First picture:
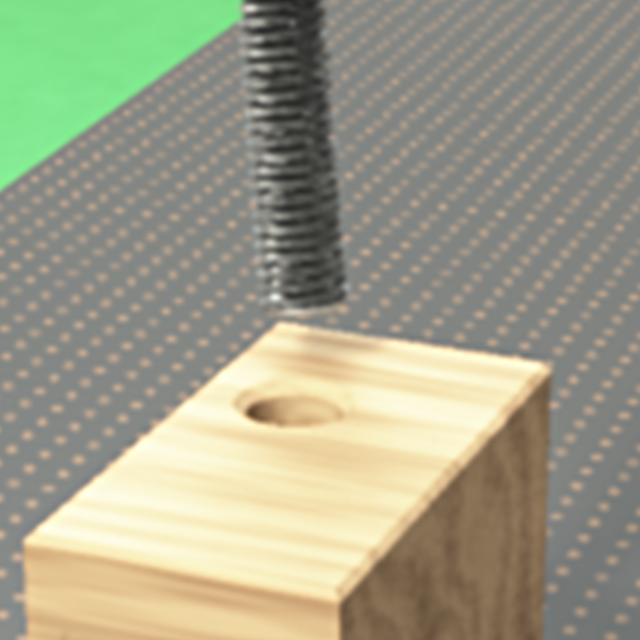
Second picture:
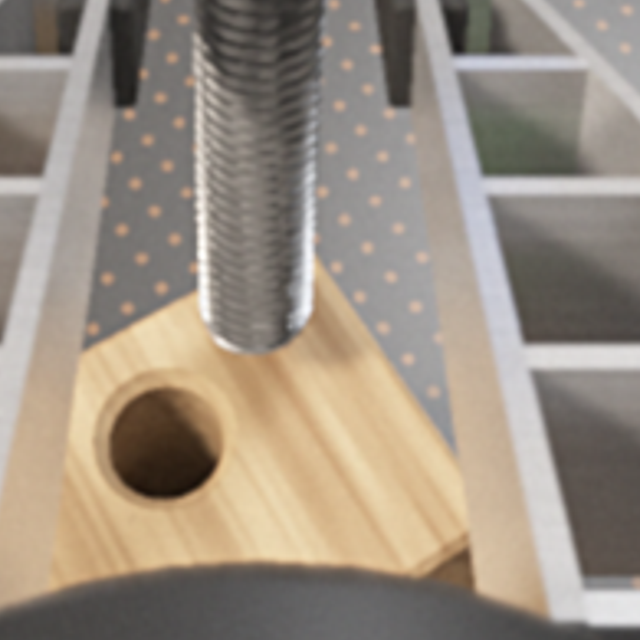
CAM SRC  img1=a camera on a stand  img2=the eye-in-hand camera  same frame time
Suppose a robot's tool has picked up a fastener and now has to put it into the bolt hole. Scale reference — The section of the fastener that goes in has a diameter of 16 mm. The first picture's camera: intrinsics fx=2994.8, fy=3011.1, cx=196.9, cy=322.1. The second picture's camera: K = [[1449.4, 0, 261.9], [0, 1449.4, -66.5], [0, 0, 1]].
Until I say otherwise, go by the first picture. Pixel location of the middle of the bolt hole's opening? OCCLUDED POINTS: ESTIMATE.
x=294, y=403
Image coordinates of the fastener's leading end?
x=305, y=306
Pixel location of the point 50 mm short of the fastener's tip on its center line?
x=283, y=21
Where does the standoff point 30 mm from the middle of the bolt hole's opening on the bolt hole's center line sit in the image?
x=293, y=236
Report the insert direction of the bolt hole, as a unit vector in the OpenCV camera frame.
[0.01, 0.93, 0.36]
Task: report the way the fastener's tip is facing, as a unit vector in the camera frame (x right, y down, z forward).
[0.09, 0.97, 0.24]
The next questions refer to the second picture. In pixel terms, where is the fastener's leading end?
x=254, y=312
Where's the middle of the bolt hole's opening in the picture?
x=165, y=436
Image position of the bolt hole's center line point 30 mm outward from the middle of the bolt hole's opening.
x=153, y=343
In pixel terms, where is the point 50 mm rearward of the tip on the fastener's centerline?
x=259, y=68
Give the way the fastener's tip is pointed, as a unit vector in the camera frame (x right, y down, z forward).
[-0.01, 0.77, 0.64]
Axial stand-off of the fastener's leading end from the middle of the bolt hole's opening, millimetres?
10.2 mm
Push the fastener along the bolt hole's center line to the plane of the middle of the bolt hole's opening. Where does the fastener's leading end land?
x=255, y=343
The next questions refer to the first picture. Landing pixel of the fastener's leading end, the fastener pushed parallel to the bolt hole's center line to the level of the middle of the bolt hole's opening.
x=305, y=360
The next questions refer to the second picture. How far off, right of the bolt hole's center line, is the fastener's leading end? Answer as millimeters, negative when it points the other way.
14.0
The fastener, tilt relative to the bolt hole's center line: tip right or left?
left
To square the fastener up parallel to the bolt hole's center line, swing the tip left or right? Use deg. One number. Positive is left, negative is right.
-2
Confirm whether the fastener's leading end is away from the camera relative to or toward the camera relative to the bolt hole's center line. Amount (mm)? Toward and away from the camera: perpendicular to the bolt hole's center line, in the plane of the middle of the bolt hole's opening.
away, 13.2 mm
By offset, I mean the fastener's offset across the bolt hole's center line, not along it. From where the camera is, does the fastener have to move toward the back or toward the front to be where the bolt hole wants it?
front
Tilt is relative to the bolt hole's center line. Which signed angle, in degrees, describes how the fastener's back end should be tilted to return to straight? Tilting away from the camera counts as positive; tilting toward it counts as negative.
-9°
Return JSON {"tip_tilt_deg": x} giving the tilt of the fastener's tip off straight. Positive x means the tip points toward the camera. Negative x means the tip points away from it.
{"tip_tilt_deg": 9}
